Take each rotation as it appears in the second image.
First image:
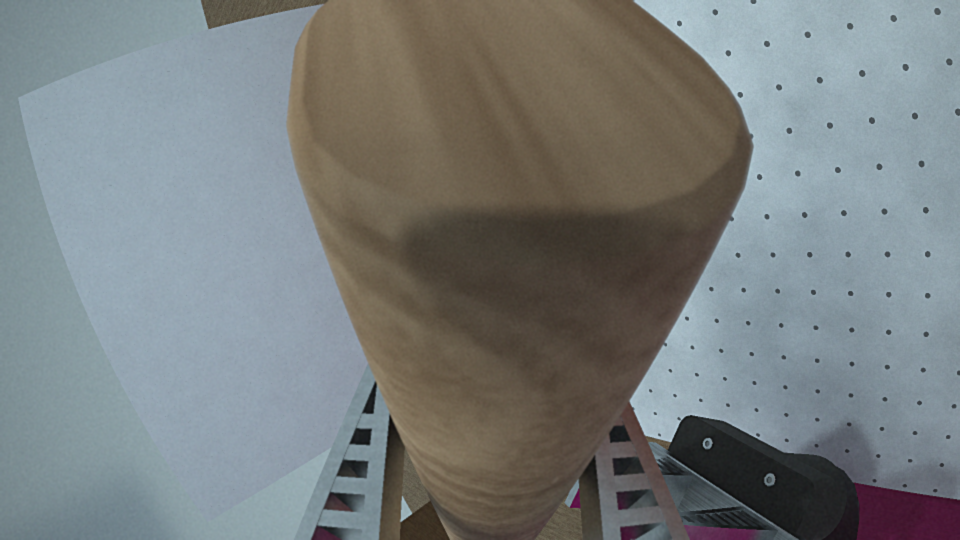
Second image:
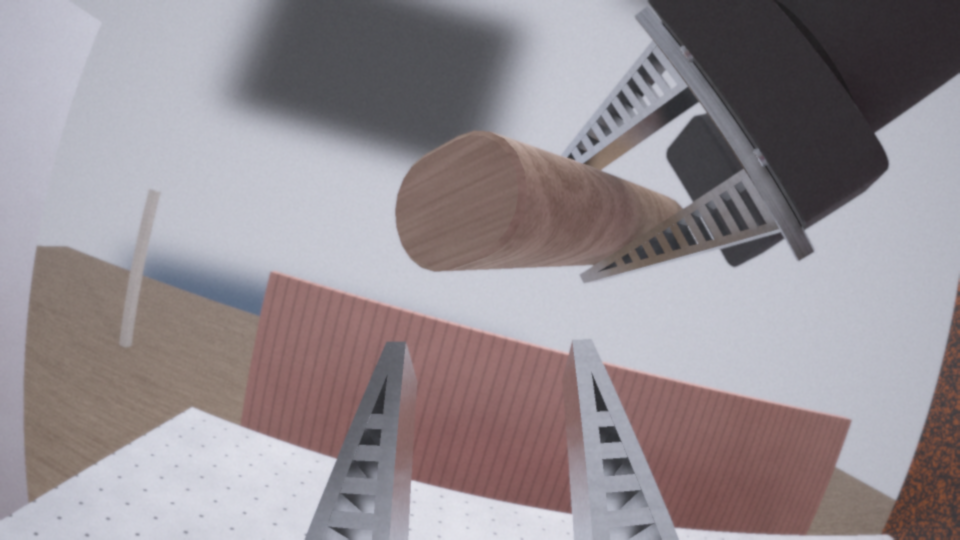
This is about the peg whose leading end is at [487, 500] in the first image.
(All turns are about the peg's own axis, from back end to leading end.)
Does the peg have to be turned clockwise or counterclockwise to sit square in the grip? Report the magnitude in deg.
Counterclockwise, 15°

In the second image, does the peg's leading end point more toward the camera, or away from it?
Toward
